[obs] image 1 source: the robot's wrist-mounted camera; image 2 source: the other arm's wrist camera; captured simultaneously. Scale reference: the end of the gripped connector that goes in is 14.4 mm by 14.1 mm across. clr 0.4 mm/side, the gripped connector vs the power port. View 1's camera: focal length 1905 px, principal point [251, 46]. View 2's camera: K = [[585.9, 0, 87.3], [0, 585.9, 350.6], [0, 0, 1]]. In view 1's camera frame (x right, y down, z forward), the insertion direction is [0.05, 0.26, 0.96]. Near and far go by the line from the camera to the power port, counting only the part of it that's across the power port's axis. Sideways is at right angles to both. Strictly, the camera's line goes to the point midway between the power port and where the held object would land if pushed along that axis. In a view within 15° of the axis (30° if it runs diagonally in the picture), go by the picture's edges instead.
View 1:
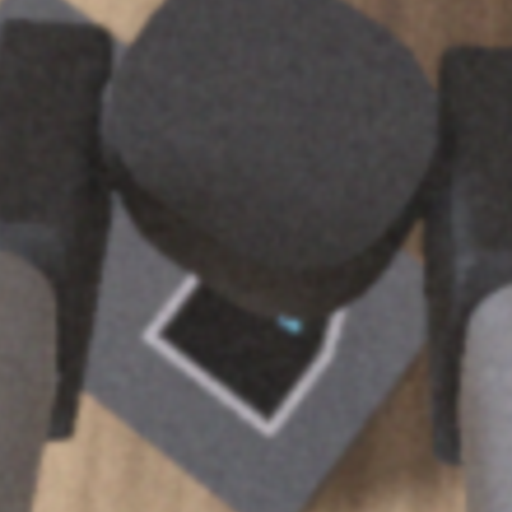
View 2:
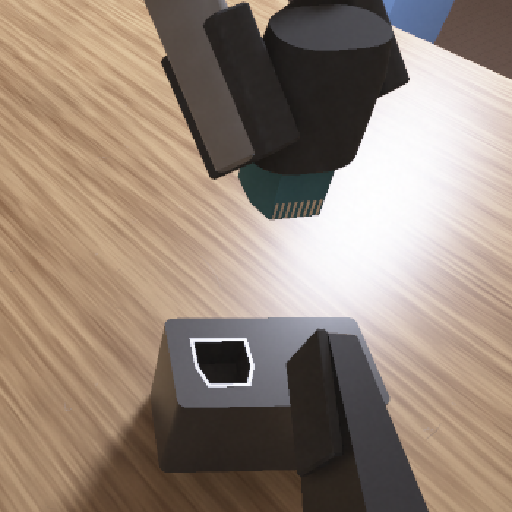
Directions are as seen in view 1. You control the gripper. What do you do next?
Swing the gripped connector's upper end 3° left and 2° up in the image, pivoting on its bottom. Turn it 4° clockwise, as seen from its upper end. Move the gripped connector 3.5 mm left and 1.7 mm down in the image. Then guide it straight in.
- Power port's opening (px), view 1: [256, 321]
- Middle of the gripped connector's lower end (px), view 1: [268, 197]
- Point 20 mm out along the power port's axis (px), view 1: [246, 294]
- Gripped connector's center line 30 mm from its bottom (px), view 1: [272, 120]
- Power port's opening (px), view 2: [223, 361]
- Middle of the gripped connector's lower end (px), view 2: [282, 196]
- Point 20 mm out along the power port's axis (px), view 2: [240, 314]
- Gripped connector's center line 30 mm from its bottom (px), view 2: [325, 40]
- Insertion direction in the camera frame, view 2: [-0.03, 0.62, 0.78]
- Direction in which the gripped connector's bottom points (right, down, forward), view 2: [0.03, 0.62, 0.78]
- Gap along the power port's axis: 59.3 mm
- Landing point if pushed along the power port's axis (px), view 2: [219, 372]
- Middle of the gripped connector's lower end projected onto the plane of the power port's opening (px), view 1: [290, 304]
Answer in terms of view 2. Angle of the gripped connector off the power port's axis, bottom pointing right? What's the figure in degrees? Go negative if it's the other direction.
3
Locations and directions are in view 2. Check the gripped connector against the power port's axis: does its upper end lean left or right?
Left
